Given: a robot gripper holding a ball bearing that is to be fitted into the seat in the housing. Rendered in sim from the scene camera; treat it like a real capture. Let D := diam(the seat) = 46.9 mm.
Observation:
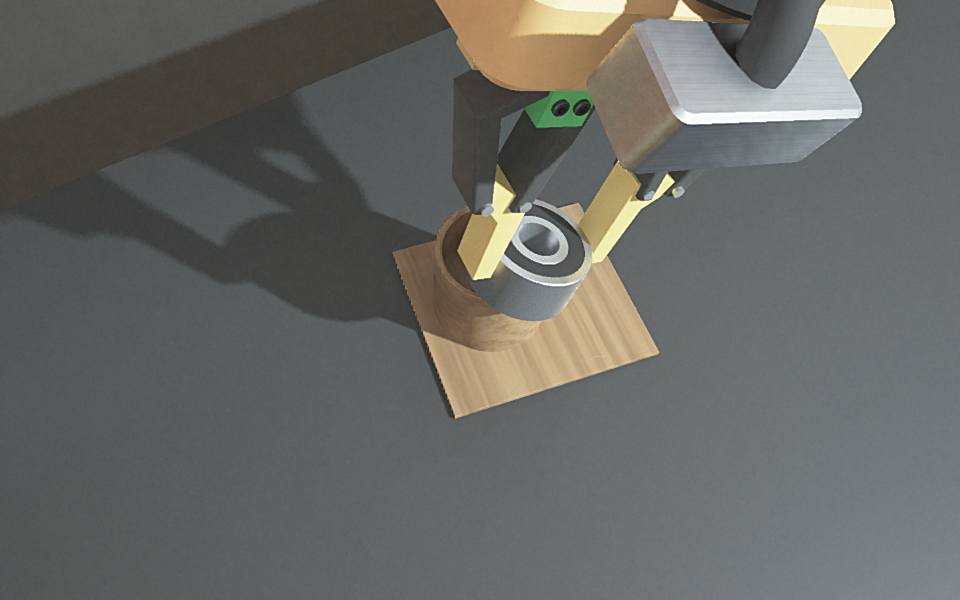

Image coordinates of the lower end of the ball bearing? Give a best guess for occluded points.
[517, 276]

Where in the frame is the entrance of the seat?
[496, 248]

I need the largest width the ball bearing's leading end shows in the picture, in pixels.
112 px

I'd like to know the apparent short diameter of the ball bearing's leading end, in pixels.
76 px

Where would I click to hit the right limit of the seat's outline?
[550, 257]

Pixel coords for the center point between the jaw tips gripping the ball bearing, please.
[532, 255]

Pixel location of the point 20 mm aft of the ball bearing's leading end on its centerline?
[536, 243]

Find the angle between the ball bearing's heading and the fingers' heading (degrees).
0 degrees

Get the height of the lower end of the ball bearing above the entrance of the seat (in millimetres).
8 mm

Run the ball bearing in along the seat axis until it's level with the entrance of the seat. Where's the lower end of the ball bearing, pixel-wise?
[515, 286]

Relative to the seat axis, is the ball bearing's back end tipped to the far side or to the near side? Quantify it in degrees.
Far side, 11 degrees

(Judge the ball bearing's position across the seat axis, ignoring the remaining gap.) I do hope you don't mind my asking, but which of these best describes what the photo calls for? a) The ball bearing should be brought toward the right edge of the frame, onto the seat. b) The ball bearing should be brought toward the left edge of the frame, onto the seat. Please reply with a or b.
b

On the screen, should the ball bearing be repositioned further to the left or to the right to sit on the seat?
It should be repositioned further to the left.

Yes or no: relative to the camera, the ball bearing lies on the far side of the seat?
No

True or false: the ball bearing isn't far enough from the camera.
True

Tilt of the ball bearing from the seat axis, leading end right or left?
Left
